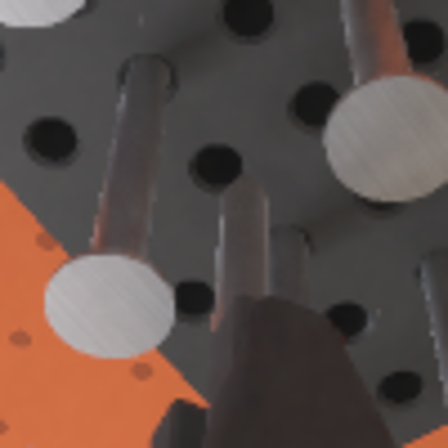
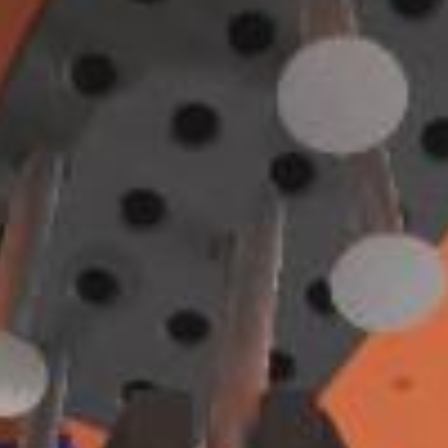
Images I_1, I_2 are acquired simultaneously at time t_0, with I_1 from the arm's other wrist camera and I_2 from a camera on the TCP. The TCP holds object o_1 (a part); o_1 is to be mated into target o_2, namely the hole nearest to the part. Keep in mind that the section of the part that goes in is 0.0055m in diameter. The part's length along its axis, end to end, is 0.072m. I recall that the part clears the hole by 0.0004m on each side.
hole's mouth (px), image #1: [219, 168]
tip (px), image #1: [245, 173]
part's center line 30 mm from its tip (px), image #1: [242, 290]
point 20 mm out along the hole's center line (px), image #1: [215, 255]
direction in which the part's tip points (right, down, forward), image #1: [0.03, -0.34, 0.94]
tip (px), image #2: [268, 177]
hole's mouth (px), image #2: [290, 175]
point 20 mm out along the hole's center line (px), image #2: [297, 251]
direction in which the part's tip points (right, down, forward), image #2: [0.10, -0.70, 0.71]
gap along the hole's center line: 5 mm
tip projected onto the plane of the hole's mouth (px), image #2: [267, 161]
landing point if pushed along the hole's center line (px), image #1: [245, 155]
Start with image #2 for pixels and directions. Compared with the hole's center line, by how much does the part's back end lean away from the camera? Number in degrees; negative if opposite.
3
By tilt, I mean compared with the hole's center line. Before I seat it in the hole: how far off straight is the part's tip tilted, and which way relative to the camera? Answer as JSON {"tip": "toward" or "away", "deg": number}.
{"tip": "toward", "deg": 3}
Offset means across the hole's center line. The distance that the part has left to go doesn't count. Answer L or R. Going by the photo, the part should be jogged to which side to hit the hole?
R
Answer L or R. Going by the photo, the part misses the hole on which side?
L
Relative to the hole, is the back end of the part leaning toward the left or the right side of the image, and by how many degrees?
Toward the left side, 6 degrees
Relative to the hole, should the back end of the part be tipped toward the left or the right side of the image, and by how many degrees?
Toward the right side, 6 degrees
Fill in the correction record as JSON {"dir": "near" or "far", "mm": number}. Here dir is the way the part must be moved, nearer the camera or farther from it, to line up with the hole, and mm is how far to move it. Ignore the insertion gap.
{"dir": "far", "mm": 3}
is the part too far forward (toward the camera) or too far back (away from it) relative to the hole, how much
too far forward, 3 mm
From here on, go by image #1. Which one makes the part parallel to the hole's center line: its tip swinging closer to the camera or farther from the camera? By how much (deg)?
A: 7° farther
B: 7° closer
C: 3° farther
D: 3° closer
B
